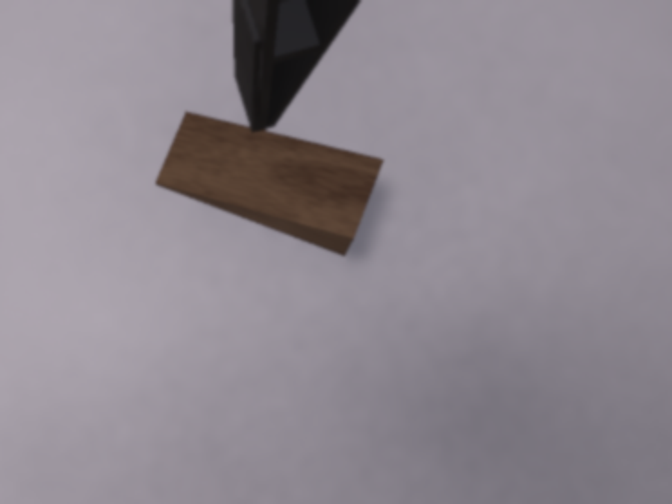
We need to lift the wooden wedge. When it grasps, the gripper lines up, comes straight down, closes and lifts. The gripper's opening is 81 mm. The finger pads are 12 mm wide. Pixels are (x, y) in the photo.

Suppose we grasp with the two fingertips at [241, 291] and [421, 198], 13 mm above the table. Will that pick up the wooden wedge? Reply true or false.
false
